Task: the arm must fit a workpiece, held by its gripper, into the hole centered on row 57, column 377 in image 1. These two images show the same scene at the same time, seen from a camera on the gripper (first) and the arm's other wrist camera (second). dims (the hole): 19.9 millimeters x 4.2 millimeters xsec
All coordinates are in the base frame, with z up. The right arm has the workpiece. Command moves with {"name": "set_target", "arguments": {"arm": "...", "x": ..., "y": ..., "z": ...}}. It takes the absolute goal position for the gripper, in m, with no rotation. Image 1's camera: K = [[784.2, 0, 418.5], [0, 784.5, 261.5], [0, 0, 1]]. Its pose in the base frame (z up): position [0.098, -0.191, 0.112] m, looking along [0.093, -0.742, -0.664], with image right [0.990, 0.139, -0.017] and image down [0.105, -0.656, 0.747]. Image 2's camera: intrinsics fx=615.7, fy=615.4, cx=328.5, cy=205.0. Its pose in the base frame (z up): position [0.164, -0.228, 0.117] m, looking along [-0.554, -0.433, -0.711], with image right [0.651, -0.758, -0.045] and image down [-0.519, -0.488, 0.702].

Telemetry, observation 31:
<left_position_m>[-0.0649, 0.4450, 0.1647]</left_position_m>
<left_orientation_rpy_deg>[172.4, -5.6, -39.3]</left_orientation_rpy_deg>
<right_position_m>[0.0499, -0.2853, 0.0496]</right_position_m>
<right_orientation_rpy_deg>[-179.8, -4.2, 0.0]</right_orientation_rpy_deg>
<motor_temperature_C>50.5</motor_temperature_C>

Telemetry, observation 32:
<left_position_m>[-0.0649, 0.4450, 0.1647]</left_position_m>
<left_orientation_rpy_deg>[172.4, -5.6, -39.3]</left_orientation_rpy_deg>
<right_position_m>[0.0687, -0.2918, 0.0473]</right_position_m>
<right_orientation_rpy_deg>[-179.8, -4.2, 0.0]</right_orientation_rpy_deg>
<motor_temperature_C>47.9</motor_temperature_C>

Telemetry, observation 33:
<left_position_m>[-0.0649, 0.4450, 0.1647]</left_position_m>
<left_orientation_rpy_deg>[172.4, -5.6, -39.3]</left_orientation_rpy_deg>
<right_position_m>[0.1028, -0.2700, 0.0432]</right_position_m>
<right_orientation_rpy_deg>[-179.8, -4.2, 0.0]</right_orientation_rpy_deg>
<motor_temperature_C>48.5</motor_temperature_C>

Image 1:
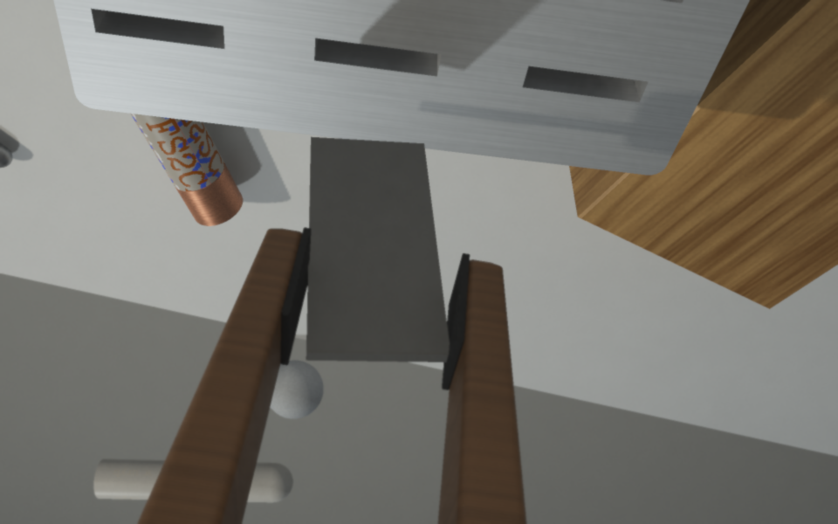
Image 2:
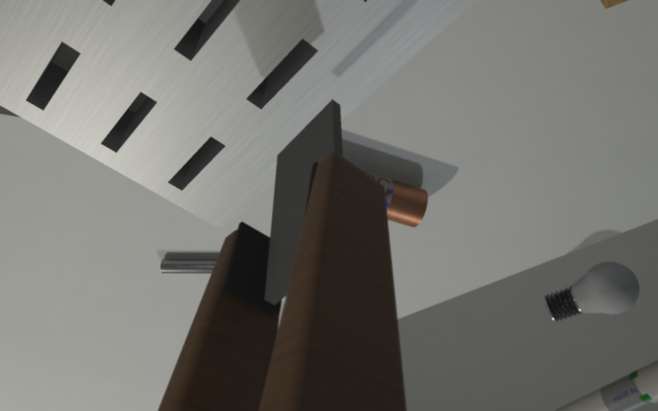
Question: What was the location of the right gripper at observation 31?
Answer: [0.0499, -0.2853, 0.0496]
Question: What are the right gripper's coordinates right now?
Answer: [0.1028, -0.2700, 0.0432]
